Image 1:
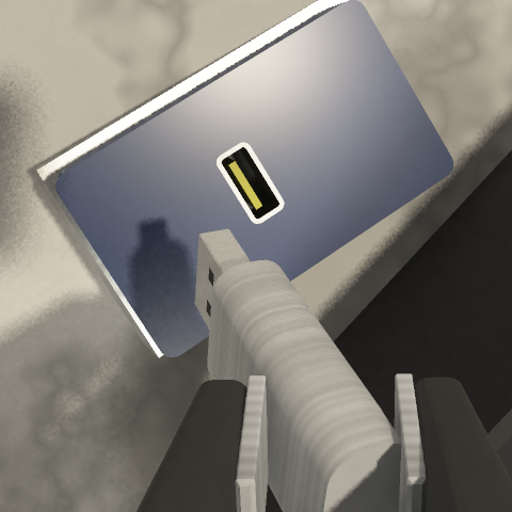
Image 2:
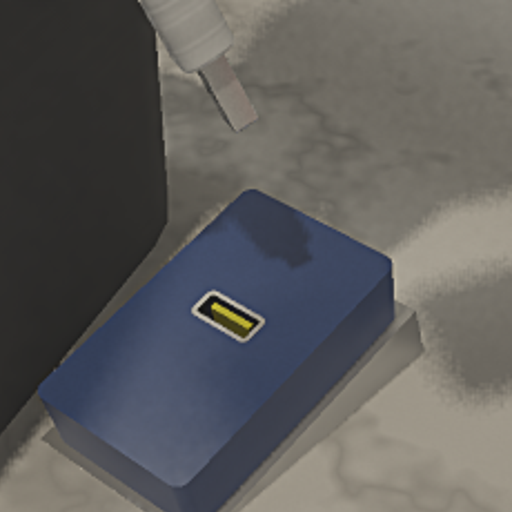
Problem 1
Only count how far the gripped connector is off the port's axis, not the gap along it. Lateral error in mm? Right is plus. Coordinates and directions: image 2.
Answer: 10 mm
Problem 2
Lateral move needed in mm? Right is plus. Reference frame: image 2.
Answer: -10 mm
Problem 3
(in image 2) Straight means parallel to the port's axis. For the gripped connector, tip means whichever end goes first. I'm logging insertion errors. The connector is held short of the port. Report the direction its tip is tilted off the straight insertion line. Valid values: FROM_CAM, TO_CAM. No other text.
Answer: TO_CAM
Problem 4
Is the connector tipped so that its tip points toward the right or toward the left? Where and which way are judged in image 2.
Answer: Its tip points toward the right.
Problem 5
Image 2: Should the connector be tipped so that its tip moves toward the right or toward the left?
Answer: Its tip should move toward the left.
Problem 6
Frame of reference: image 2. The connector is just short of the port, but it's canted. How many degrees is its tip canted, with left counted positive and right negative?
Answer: -18°
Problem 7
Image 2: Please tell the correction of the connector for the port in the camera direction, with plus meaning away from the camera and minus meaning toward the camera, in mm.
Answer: -10 mm
